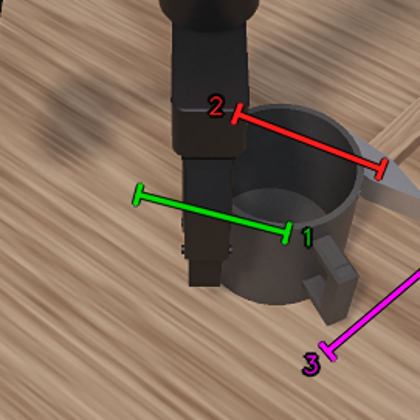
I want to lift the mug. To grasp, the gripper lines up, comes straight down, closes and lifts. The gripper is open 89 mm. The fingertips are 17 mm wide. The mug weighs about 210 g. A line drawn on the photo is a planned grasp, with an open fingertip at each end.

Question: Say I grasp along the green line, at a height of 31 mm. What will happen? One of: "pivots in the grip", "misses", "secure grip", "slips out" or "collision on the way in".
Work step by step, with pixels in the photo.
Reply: Open fingertips: (138, 194) and (287, 233)
Way in: clear.
The fingers overlap it by 49 mm from their tips.
Width at the pads: 7 mm
Once gripped, the pads press on it about 5° from head-on.
Weight: about 210 g
Center of mass: (281, 220), 43 mm horizontally from the middle of where it's gripped
The pads can hold that.
Answer: secure grip
